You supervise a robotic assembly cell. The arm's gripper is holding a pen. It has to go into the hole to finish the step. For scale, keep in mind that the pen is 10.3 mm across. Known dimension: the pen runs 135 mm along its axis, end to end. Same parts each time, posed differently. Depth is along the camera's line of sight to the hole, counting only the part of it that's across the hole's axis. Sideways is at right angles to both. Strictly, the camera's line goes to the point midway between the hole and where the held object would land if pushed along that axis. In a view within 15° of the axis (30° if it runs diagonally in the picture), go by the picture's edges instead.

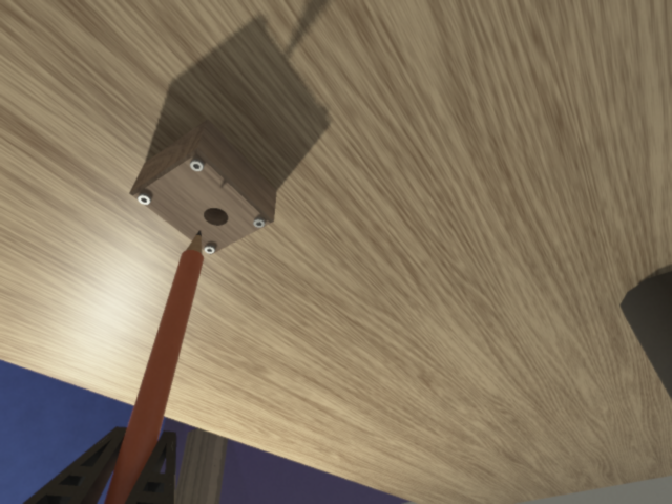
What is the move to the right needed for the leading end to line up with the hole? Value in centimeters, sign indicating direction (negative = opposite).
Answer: 0.6
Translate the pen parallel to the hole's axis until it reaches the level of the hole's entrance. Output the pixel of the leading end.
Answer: (204, 216)

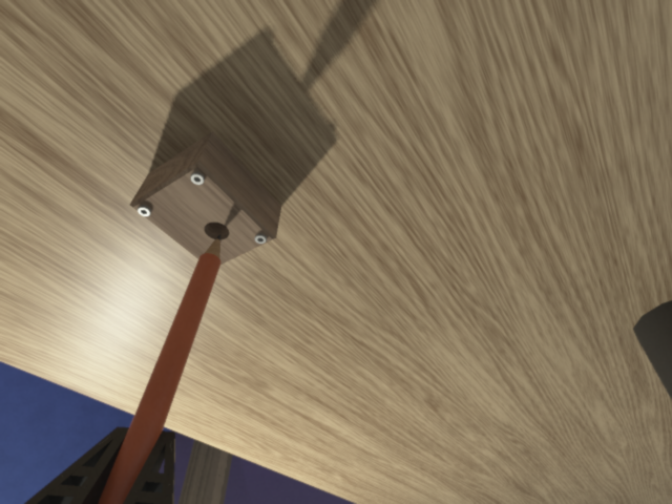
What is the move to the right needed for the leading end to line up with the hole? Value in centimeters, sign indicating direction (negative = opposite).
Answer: -0.2
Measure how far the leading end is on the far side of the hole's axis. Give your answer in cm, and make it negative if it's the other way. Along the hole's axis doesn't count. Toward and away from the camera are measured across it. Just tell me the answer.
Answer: 0.0
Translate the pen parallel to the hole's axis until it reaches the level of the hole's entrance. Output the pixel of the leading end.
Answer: (220, 232)

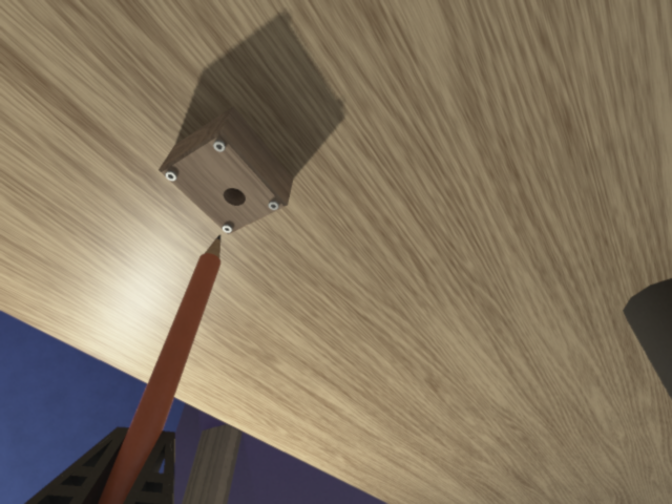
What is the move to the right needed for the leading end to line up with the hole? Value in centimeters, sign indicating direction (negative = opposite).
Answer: 0.0
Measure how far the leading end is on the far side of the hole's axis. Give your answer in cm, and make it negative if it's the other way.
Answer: 0.0
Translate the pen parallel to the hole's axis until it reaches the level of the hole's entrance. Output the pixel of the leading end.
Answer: (234, 197)

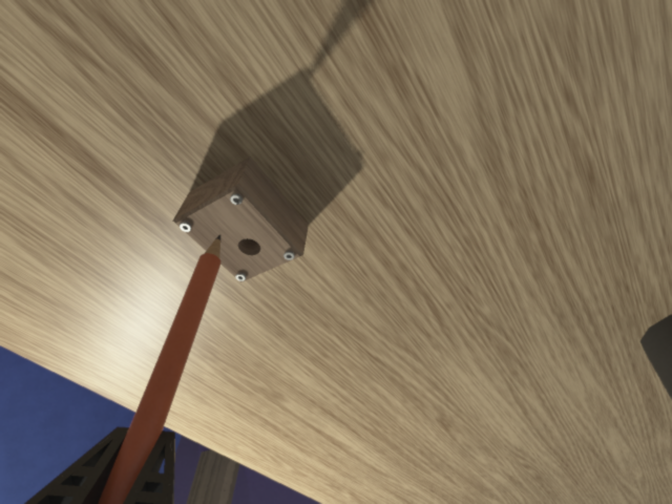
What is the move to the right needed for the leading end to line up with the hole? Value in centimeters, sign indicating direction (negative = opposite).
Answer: 1.6
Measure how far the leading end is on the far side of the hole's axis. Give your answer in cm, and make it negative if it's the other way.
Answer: -1.0
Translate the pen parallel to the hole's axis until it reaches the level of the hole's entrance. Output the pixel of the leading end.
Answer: (224, 223)

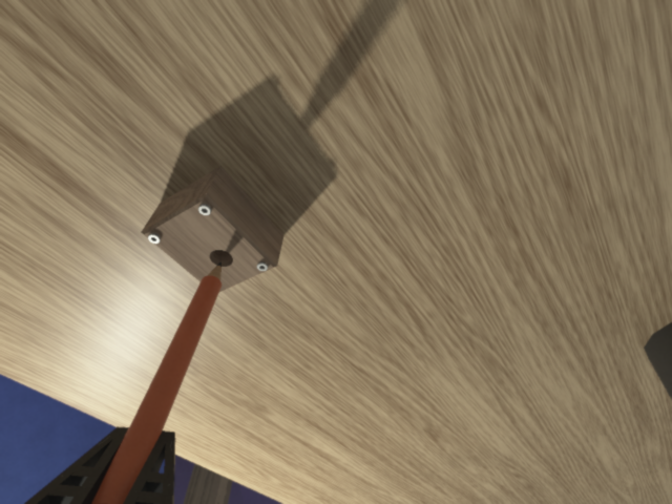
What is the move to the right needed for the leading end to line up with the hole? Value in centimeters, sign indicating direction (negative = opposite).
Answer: -0.1
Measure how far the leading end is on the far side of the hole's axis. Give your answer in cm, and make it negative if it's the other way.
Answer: 0.2
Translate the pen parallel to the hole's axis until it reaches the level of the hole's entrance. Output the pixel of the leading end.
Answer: (221, 261)

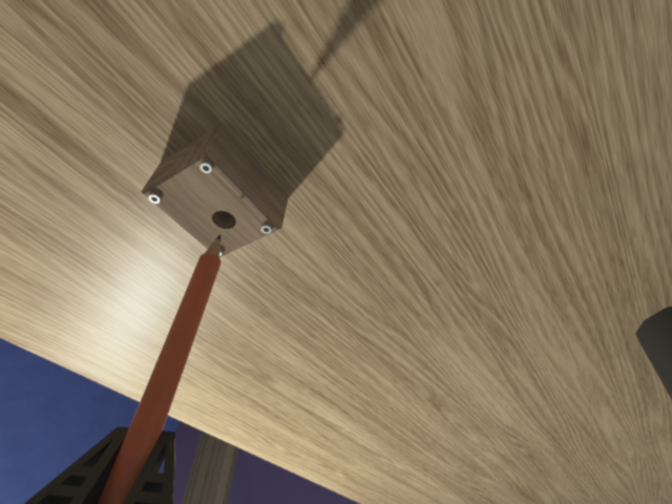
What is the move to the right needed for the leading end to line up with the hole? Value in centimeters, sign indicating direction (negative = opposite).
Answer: -0.1
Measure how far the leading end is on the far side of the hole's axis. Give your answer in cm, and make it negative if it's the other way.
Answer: 0.1
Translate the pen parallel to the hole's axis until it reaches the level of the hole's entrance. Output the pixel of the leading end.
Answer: (224, 222)

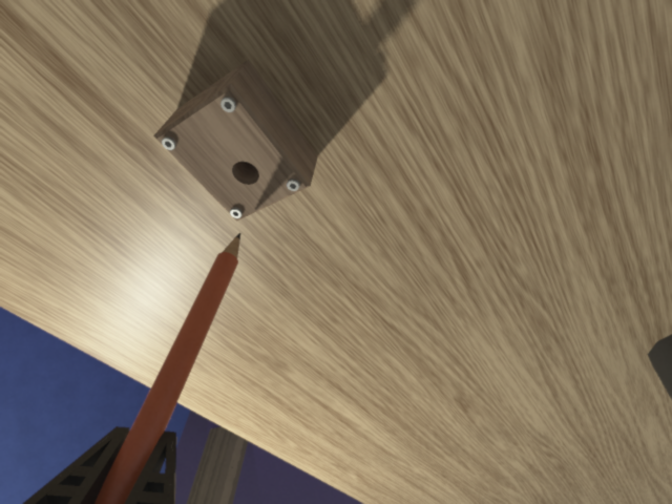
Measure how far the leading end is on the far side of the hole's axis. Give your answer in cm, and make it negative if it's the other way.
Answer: 3.1
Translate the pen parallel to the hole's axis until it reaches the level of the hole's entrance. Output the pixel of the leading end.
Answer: (243, 224)

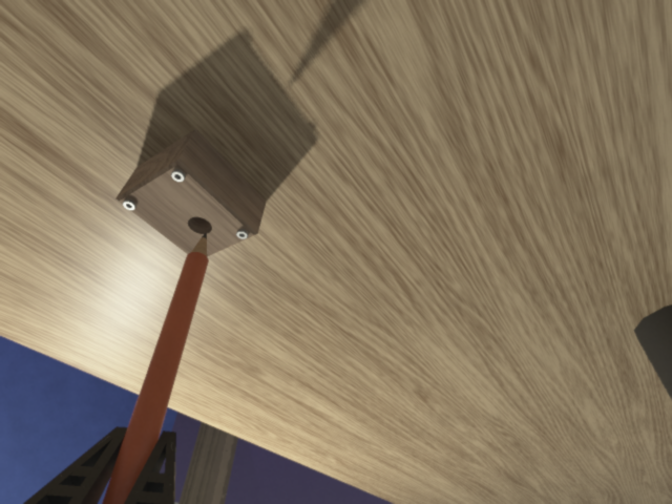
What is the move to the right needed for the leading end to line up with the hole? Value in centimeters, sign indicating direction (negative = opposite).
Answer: -0.4
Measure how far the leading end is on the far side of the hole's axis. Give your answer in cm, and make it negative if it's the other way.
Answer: -0.5
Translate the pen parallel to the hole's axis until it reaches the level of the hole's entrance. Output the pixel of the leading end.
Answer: (210, 222)
